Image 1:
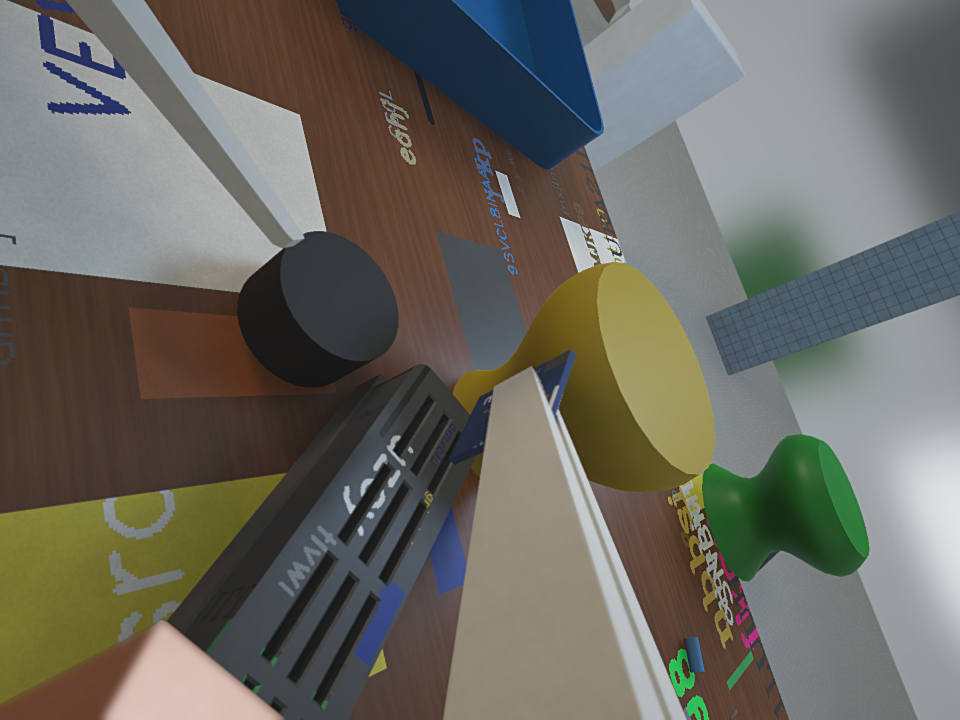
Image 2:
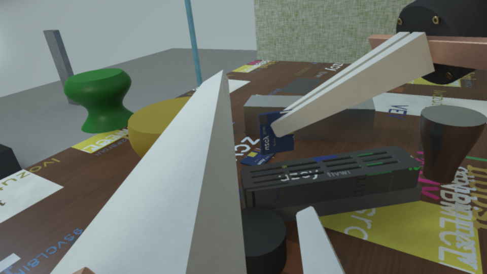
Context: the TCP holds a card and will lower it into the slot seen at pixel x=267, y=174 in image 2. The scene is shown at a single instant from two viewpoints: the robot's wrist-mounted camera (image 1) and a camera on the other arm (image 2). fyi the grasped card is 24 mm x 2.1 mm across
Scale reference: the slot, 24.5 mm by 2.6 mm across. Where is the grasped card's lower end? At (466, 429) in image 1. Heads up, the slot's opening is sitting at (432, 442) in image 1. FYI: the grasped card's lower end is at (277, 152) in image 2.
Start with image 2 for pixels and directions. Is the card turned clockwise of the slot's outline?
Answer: No.

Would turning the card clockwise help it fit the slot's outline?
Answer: Yes.

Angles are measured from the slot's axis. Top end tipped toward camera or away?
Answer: toward

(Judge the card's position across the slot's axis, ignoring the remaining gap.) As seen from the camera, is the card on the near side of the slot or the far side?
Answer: near

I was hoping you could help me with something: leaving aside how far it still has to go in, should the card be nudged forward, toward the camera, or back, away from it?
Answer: back
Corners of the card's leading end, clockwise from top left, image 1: (478, 396), (483, 402), (453, 465), (447, 459)
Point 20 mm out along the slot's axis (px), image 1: (483, 422)
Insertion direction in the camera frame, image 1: [-0.73, 0.35, 0.58]
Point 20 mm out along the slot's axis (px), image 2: (266, 151)
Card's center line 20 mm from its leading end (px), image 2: (276, 127)
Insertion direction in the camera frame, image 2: [0.08, 0.89, 0.44]
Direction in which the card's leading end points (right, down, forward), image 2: [0.07, 0.87, 0.50]
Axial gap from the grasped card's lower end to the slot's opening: 20.3 mm
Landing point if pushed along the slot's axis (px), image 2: (278, 175)
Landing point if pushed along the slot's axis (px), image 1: (414, 450)
